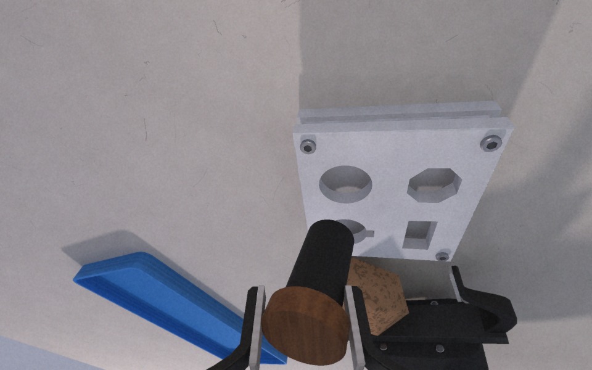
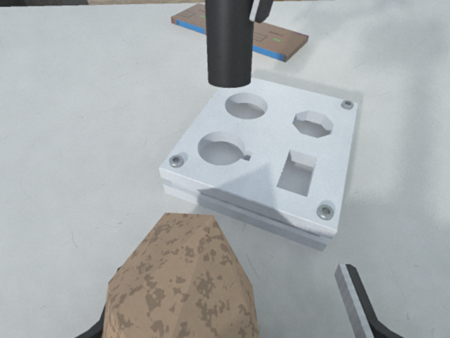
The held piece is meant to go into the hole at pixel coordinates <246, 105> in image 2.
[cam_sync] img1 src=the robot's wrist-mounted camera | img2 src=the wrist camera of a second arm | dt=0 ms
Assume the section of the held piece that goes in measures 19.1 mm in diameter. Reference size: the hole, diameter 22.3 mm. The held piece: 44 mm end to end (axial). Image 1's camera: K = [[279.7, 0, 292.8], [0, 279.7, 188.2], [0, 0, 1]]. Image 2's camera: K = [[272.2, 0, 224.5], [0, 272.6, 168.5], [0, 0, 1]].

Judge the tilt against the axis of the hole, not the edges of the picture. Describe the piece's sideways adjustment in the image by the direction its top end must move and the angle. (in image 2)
Right, 2°
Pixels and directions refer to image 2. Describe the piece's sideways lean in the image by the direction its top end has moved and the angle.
Left, 2°
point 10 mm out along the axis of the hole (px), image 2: [247, 88]
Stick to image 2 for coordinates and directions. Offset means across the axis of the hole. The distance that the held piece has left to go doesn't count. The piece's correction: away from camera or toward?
Away from the camera.
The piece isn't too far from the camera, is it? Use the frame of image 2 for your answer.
No, it isn't.
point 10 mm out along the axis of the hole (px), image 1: [344, 203]
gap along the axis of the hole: 19.4 mm
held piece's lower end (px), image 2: [229, 81]
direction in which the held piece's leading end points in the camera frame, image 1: [0.30, -0.50, 0.81]
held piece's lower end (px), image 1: [330, 238]
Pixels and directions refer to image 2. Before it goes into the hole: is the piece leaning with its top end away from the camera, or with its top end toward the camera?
away
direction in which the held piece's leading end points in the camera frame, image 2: [0.00, 0.82, 0.57]
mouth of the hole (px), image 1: [345, 185]
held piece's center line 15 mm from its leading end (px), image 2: [229, 44]
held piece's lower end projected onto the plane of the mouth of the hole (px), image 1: [333, 203]
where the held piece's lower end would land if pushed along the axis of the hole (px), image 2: [228, 115]
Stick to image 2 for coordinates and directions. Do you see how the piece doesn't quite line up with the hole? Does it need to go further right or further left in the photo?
It needs to go further right.
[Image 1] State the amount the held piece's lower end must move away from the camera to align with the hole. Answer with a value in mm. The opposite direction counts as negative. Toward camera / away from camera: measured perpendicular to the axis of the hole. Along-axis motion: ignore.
-11.6
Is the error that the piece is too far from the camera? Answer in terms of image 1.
Yes
